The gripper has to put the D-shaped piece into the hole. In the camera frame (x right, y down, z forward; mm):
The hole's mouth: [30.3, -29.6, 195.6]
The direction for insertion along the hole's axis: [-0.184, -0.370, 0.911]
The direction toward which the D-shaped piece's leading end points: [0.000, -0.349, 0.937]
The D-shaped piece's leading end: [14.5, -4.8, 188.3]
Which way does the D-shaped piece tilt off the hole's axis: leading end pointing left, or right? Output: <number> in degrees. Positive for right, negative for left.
11
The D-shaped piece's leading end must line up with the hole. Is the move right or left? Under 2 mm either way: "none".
right
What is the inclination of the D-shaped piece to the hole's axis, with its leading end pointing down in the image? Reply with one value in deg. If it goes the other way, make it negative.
2
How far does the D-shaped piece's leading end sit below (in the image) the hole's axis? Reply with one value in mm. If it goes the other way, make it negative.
20.2
